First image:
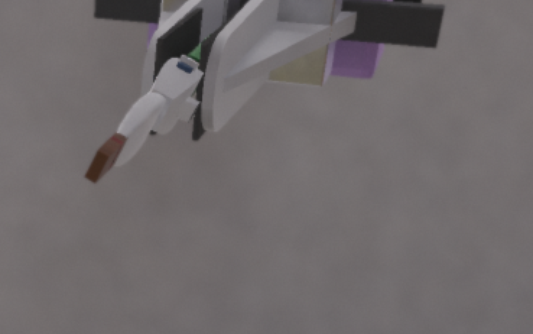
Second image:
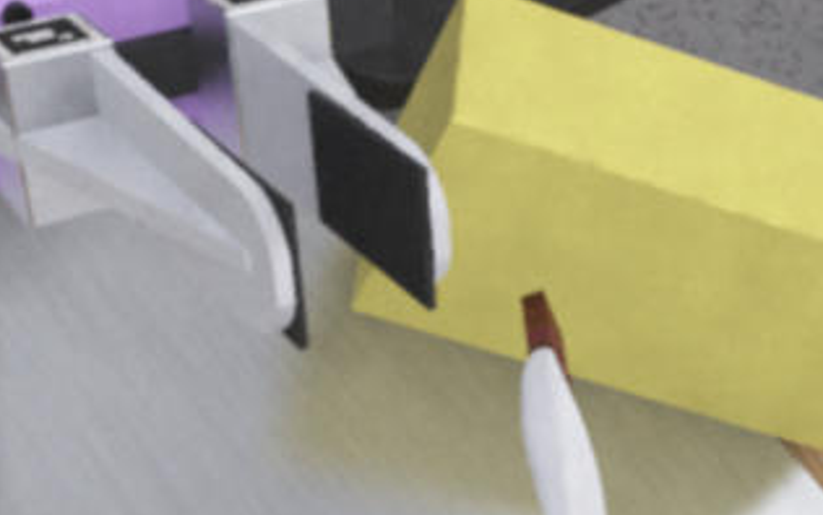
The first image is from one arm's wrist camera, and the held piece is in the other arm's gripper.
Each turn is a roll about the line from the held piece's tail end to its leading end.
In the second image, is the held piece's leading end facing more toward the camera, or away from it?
Away

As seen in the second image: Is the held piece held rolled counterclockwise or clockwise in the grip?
Counterclockwise

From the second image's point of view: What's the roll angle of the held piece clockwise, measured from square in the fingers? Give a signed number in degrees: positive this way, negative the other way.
-22.9

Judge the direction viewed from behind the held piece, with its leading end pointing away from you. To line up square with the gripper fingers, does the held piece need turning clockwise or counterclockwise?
Clockwise
